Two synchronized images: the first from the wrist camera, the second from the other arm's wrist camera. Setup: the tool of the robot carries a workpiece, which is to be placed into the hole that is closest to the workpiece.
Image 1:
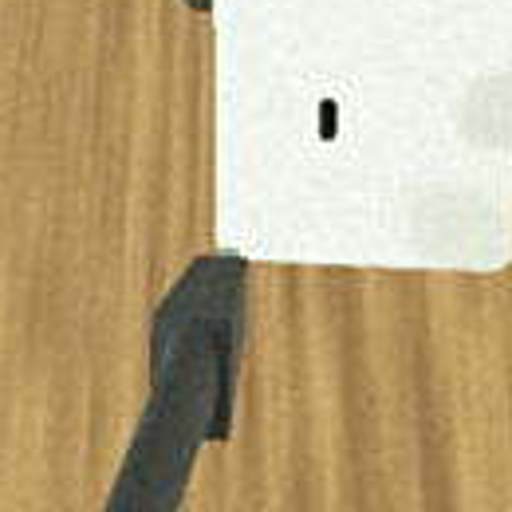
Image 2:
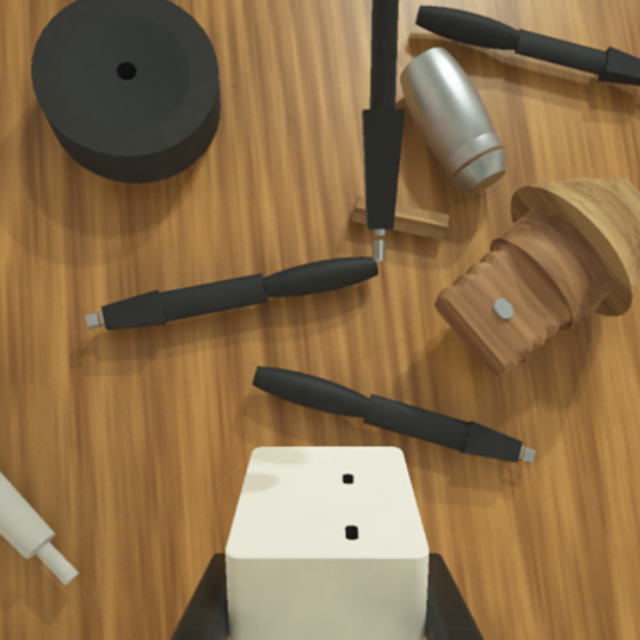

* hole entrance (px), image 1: [327, 119]
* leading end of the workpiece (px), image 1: [229, 270]
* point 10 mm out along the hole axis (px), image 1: [317, 157]
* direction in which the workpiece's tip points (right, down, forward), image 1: [0.19, -0.33, 0.92]
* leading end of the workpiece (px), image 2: [378, 258]
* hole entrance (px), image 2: [348, 478]
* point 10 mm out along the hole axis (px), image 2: [348, 423]
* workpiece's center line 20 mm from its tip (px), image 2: [382, 119]
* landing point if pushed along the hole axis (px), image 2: [374, 480]
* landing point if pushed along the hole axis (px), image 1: [281, 111]
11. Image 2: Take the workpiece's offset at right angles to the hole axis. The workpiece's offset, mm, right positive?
4.4 mm
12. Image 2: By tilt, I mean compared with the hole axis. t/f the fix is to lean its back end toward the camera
false
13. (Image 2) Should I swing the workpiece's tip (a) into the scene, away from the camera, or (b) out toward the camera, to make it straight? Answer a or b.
b
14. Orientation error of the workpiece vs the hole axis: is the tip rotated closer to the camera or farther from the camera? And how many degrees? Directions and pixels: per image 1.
2 degrees farther
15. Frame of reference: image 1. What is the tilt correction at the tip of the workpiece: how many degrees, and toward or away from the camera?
2° toward the camera
